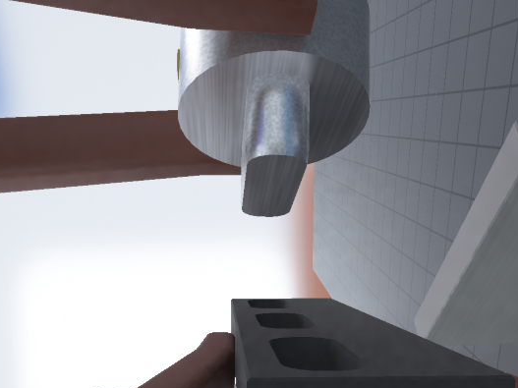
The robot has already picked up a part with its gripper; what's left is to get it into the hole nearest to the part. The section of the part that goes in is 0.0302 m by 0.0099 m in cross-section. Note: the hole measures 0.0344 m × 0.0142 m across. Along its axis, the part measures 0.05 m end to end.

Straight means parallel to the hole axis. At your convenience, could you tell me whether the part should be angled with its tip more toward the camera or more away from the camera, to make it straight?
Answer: Away
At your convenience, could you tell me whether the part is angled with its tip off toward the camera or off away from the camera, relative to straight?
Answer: Toward
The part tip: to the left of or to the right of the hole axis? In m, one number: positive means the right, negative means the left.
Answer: -0.0078
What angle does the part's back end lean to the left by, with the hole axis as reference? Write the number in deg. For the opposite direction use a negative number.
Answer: 0
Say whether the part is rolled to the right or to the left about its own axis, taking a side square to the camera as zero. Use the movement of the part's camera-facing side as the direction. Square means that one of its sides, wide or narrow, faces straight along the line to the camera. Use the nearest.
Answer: Right
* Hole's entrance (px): [312, 351]
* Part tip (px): [270, 190]
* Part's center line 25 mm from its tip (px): [273, 55]
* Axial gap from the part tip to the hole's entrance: 0.0286 m
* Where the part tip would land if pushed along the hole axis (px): [269, 350]
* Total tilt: 15°
